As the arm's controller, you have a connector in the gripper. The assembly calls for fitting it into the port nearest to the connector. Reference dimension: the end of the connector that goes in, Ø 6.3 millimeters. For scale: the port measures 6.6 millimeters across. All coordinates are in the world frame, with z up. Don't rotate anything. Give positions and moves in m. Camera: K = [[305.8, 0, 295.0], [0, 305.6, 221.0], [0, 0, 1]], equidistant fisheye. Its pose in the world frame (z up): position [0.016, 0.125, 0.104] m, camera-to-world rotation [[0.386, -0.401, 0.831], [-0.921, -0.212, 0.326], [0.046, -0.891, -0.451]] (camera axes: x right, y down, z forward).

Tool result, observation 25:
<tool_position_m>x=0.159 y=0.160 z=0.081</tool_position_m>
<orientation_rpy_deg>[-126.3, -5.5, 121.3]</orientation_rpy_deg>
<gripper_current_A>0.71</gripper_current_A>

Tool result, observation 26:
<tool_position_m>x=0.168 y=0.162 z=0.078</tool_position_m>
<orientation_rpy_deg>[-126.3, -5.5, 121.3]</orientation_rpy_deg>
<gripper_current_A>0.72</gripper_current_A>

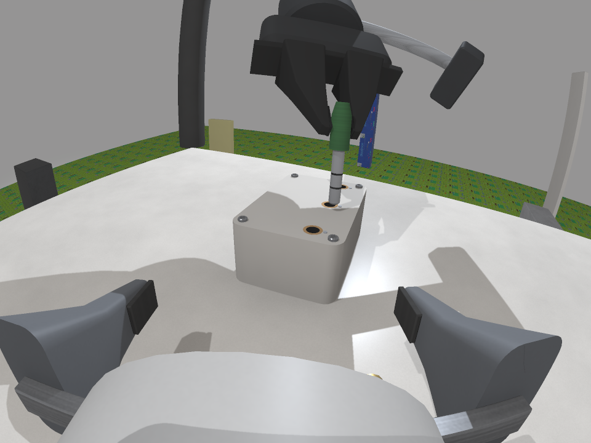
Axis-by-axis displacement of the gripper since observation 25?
x=0.009 y=0.002 z=-0.003
